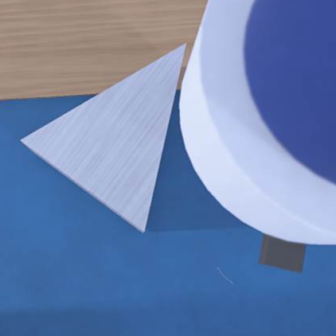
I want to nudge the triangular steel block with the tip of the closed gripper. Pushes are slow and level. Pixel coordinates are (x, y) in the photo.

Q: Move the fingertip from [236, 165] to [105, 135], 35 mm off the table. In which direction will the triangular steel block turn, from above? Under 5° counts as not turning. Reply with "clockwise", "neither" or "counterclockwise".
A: neither
